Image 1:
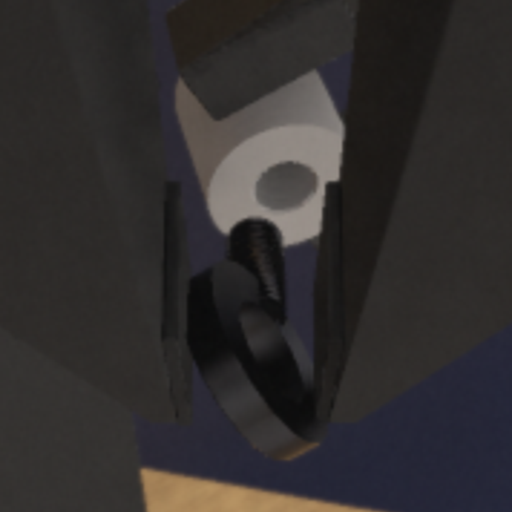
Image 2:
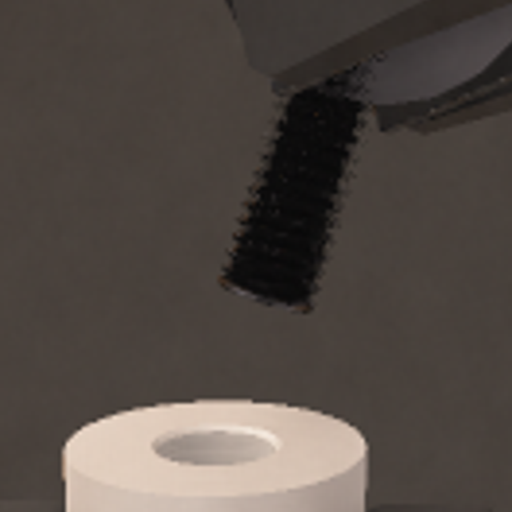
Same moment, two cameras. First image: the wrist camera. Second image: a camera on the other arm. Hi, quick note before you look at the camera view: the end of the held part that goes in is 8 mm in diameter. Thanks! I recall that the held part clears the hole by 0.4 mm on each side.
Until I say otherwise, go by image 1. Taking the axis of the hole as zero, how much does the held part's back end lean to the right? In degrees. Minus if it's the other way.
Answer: -9
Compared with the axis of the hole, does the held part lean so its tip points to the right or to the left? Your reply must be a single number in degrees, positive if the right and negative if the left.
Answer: +9
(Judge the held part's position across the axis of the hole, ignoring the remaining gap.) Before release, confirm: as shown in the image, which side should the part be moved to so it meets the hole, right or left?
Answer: Right
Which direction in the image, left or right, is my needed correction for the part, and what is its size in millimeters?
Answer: Right, 6.5 mm
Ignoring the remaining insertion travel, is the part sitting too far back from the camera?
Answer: No.
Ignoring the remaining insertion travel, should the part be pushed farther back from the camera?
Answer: Yes.
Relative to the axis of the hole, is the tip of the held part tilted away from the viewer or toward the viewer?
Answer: away
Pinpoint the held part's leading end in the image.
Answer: (255, 240)
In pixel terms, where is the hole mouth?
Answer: (285, 188)
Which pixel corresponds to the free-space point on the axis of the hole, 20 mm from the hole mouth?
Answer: (323, 283)
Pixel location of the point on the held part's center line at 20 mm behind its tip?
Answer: (255, 321)
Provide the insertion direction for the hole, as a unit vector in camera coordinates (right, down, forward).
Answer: [-0.23, -0.74, 0.63]
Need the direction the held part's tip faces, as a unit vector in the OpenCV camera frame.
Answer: [0.00, -0.61, 0.79]
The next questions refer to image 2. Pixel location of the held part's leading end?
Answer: (264, 297)
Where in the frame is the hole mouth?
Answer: (216, 444)
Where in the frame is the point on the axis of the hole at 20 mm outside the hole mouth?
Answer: (212, 175)
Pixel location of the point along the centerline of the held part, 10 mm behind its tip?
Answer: (304, 172)
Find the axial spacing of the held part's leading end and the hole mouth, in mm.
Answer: 9.9
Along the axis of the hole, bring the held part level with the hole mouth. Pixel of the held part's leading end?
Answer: (264, 421)
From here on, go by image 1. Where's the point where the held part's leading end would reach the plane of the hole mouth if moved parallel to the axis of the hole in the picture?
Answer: (238, 194)
